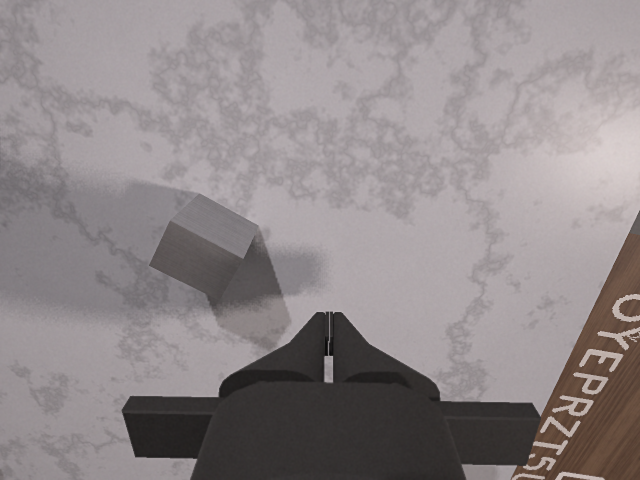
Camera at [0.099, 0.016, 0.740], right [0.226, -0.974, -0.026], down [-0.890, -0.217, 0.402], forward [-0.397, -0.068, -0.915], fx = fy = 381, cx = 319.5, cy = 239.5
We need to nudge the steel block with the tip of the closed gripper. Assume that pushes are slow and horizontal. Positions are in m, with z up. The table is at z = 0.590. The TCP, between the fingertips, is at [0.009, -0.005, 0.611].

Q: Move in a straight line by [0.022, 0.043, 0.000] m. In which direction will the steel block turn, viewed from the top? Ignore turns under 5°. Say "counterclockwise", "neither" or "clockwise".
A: counterclockwise

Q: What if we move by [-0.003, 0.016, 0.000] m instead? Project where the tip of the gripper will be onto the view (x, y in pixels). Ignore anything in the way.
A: [289, 317]

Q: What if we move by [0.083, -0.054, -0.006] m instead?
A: [538, 148]

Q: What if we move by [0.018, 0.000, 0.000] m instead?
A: [339, 283]

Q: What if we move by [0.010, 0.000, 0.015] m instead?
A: [335, 322]

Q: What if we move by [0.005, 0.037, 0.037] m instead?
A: [214, 354]
